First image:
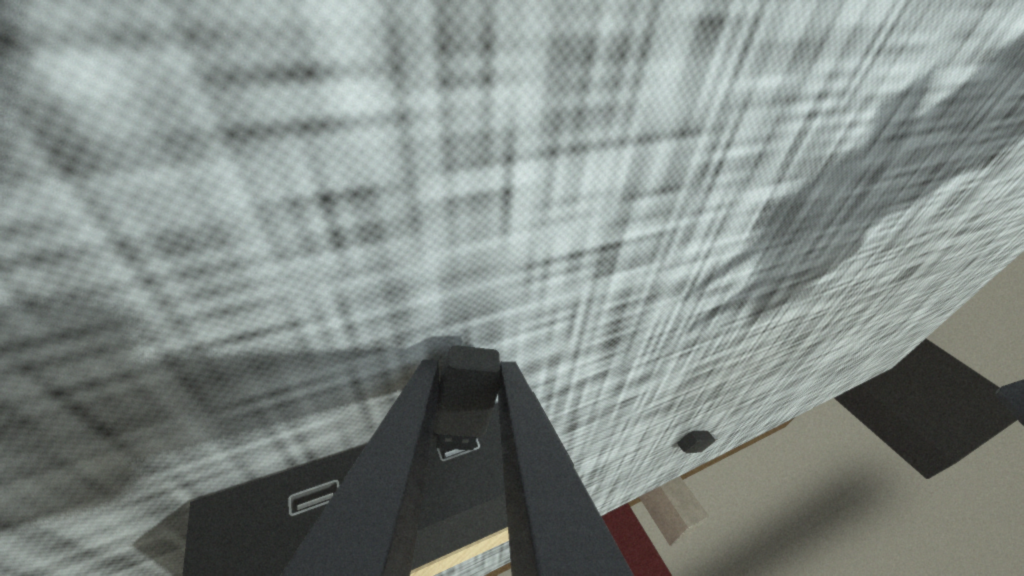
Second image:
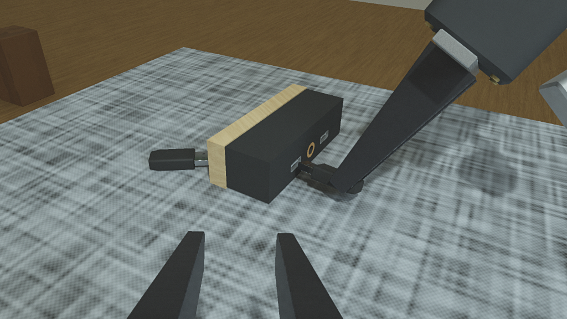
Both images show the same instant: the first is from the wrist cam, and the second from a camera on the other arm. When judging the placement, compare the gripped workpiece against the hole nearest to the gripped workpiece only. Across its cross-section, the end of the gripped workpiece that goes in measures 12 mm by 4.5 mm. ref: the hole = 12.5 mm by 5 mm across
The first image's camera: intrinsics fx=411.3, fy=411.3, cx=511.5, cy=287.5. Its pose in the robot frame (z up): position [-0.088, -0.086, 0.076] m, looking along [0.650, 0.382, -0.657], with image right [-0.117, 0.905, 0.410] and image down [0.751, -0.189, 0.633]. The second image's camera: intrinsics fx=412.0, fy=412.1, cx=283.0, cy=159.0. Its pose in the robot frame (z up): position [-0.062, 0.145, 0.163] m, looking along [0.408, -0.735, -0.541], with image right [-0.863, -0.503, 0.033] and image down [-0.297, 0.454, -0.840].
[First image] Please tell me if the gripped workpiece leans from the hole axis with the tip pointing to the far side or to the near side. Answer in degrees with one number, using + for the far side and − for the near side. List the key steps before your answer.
If it were straight, the gripped workpiece would be seen about 28° from end-on
It's seen about 30° from end-on
Its rear end leans 30 - 28 = 2° to the far side, so its tip points to the near side
=> -2
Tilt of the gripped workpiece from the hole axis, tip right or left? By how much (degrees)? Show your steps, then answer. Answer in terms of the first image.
Tip at (455,443)
30 mm back along its center line: (468,387)
If it were straight, that would be at (458,388)
The difference has a component of 9.9 px right
At about 3.61 px/mm, that's 9.9 / 3.61 = 2.7 mm
Its rear end leans asin(2.7 / 30) = 5° that way, so its tip points left
=> left, 5 degrees
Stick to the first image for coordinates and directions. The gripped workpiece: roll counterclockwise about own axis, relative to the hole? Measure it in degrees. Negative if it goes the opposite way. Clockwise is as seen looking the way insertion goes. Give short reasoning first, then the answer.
Across its tip, its midline runs from (436,442) to (473,444)
Matched to the hole, that would run from (437,448) to (472,438)
So it's rolled about 22° clockwise
=> -22
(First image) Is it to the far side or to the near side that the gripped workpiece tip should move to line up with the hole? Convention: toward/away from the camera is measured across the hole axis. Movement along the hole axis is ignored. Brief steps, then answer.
The first image: tip at (455,443), hole at (458,446)
The second image: tip at (301,164), hole at (295,164)
Let g be the gap along the axis, d the offset away from the first image's camera, and s the offset to the right in the first image
s ≈ -1.1 mm
In the first image it looks 0.9 mm out along the axis: 0.47 g + 0.88 d + 0.01 s = 0.9
In the second image it looks 3.9 mm out along the axis: 0.93 g + 0.1 d - 0.37 s = 3.9
Solving: g = 3.9 mm, d = -1.0 mm
=> far side
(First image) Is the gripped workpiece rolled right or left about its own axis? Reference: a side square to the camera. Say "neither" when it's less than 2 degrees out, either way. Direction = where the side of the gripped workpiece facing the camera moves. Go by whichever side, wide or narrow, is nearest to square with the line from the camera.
right
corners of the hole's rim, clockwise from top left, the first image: (438,446), (473,434), (478,446), (442,459)
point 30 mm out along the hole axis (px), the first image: (462,393)
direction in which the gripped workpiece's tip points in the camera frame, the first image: [-0.21, 0.76, 0.62]
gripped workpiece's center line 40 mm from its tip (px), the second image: (355,186)
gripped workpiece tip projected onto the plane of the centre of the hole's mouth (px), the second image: (296,162)
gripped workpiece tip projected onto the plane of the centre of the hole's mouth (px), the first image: (454,449)
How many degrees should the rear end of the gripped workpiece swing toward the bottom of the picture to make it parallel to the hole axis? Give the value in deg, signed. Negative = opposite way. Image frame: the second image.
-3
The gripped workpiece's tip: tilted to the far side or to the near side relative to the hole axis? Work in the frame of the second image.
far side
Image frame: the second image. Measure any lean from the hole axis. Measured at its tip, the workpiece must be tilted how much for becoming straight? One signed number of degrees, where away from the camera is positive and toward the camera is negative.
-5°
